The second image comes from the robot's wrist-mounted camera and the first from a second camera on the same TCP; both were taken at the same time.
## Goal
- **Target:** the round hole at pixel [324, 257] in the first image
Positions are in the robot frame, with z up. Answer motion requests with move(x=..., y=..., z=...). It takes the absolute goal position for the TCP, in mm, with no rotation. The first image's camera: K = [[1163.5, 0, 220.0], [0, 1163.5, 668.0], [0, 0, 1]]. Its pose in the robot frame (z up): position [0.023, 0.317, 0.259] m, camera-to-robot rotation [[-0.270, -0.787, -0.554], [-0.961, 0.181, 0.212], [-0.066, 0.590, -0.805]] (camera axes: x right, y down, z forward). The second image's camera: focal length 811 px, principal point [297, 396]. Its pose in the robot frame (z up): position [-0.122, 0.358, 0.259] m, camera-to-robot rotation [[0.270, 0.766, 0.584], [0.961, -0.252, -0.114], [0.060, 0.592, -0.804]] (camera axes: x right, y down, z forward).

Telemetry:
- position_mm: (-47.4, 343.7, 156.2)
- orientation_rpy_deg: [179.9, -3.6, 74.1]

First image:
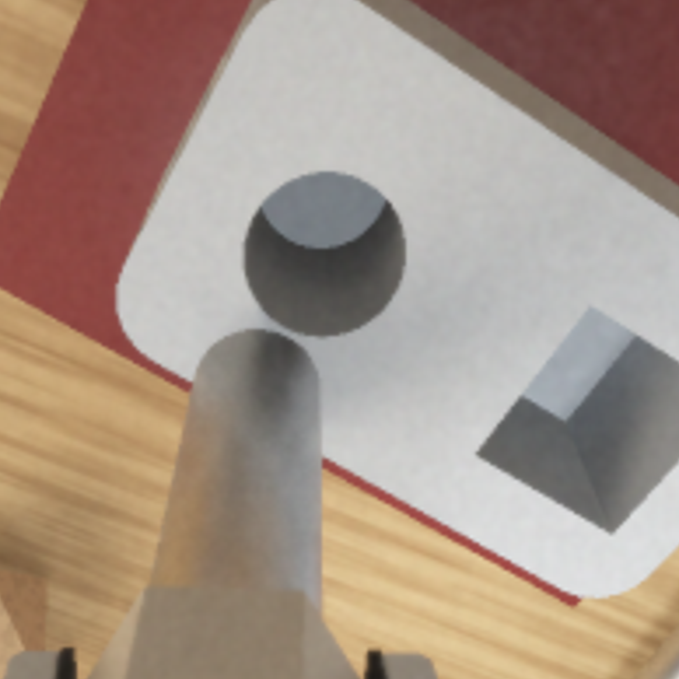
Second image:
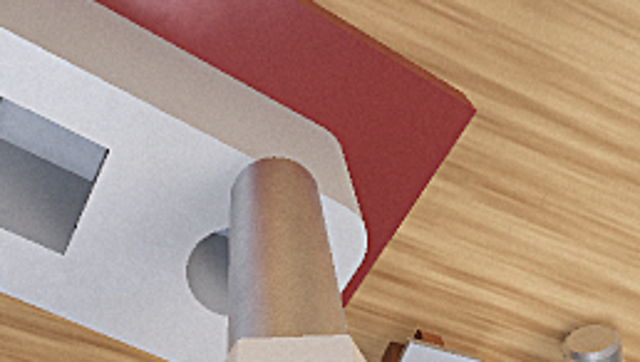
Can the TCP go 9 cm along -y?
move(x=-47.4, y=253.7, z=156.2)
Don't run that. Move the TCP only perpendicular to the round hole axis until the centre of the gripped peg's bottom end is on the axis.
move(x=-30.2, y=328.5, z=156.2)
